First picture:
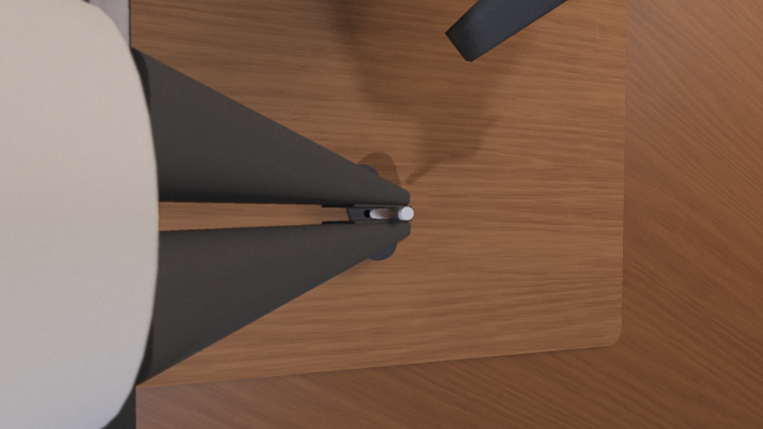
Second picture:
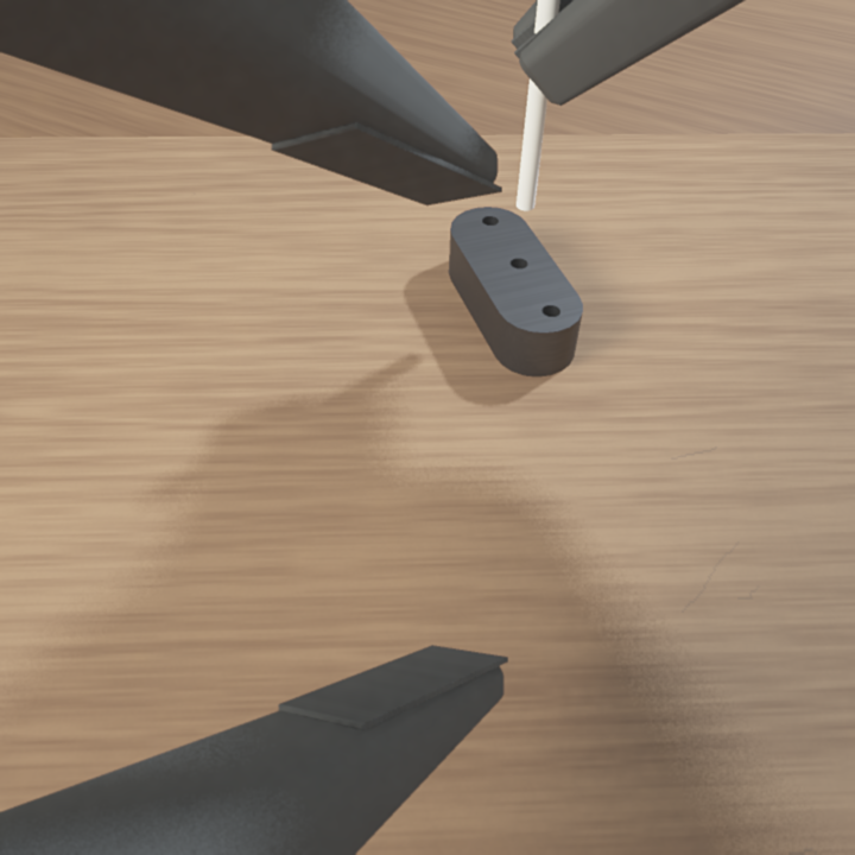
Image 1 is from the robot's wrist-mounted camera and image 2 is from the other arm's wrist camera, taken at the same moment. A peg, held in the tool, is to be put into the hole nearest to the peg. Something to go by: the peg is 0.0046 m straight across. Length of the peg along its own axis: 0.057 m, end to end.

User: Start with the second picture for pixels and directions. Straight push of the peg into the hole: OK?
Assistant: Yes. It's lined up and straight, so guide it straight in.
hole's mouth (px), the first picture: (367, 213)
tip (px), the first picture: (374, 213)
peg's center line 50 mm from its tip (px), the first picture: (401, 213)
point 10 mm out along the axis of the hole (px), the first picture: (371, 213)
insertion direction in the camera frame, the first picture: [-0.23, -0.01, 0.97]
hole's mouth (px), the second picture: (519, 263)
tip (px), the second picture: (525, 205)
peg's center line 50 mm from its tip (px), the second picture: (548, 7)
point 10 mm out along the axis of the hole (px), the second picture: (522, 232)
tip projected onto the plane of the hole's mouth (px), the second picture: (518, 263)
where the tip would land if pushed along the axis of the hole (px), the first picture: (367, 213)
